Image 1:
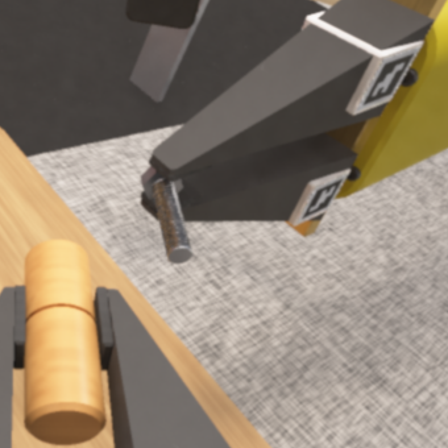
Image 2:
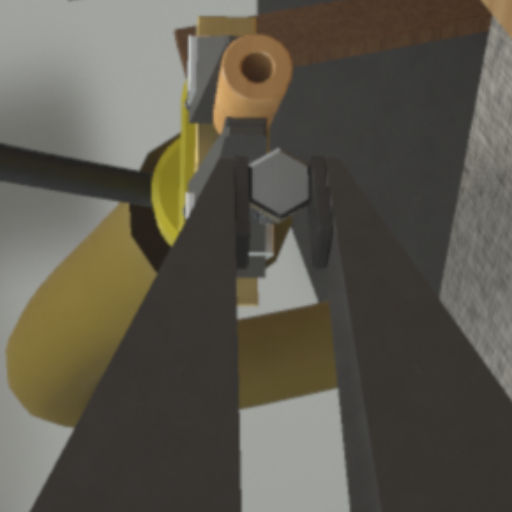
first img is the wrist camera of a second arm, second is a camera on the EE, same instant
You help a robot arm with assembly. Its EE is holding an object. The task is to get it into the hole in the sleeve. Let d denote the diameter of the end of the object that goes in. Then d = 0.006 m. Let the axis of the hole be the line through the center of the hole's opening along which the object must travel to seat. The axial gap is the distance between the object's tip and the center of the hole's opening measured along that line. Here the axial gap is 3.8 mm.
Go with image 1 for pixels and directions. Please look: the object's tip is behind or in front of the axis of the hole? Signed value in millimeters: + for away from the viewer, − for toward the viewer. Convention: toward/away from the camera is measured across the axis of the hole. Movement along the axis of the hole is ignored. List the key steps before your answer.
Image 1: leading end at (180, 256), hole at (56, 261)
Image 2: leading end at (266, 209), hole at (257, 66)
Let g be the gap along the axis, d the offset away from image 1's camera, and s the offset to the right in image 1
s ≈ 27.6 mm
In image 1 it looks -0.2 mm out along the axis: 0.71 g - 0.69 d + 0.11 s = -0.2
In image 2 it looks 9.4 mm across the axis (right is positive): 1.0 d + 0.03 s = 9.4
Solving: g = 3.8 mm, d = 8.6 mm
Final answer: 8.6
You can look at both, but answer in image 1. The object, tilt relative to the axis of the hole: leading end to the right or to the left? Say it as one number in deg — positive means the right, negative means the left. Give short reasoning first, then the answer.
Leading end at (180, 256)
20 mm back along its center line: (165, 198)
If it were straight, that would be at (164, 200)
The difference has a component of 1.0 px to the right
At about 4.02 px/mm, that's 1.0 / 4.02 = 0.2 mm
Its rear end leans asin(0.2 / 20) = 1° that way, so its leading end points to the left
Final answer: -1
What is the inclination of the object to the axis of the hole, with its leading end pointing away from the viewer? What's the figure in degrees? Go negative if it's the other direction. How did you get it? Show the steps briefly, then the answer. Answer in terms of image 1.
Leading end at (180, 256)
20 mm back along its center line: (165, 198)
If it were straight, that would be at (164, 200)
The difference has a component of 2.4 px toward the viewer
At about 2.97 px/mm, that's 2.4 / 2.97 = 0.8 mm
Its rear end leans asin(0.8 / 20) = 2° that way, so its leading end points away from the viewer
Final answer: 2
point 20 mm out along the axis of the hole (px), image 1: (53, 204)
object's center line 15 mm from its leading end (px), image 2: (272, 196)
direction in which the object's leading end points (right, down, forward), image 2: [-0.04, 0.27, 0.96]
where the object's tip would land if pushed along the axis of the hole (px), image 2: (264, 211)
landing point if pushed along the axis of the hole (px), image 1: (183, 267)
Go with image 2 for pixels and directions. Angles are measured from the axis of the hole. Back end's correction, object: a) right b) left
a
